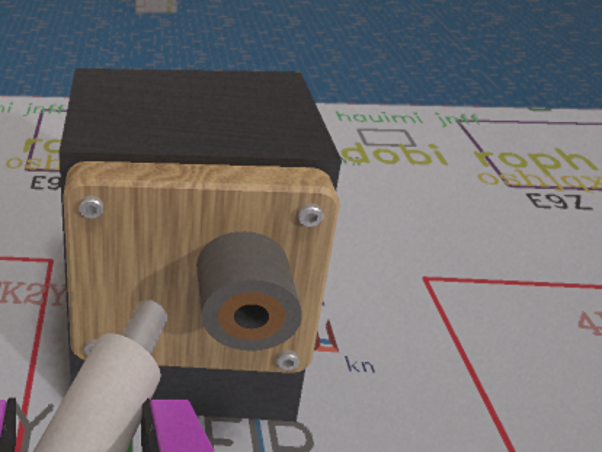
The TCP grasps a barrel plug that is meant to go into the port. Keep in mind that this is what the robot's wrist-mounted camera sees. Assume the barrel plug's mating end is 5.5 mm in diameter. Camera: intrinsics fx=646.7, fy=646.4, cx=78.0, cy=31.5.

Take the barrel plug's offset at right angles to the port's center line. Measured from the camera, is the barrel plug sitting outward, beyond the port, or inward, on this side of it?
Inward
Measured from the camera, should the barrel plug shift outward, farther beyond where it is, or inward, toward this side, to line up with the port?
Outward
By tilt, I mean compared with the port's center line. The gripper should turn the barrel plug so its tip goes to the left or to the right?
So the tip goes to the left.
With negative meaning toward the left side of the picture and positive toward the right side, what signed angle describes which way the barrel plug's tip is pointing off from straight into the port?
+24°
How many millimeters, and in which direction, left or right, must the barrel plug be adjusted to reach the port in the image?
16.6 mm, right
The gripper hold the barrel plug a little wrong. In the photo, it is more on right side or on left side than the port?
Left side
